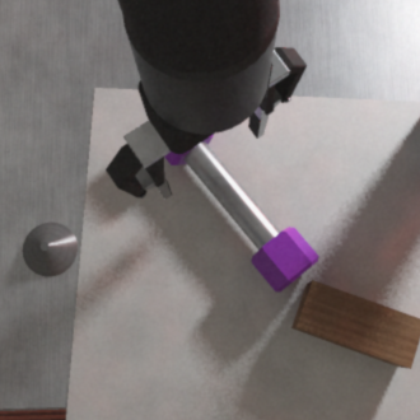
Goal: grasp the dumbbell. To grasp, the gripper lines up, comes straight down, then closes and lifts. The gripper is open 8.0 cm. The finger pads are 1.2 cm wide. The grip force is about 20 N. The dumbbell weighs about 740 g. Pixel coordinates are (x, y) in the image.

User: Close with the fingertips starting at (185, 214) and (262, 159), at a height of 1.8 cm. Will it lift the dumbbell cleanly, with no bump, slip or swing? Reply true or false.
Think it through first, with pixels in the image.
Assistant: Way in: clear.
The fingers overlap it by 1.5 cm from their tips.
Width at the pads: 2.4 cm
Once gripped, the pads press on it head-on.
Weight: about 740 g
Center of mass: (232, 195), 1.1 cm horizontally from the middle of where it's gripped
The pads can hold that.
Answer: true
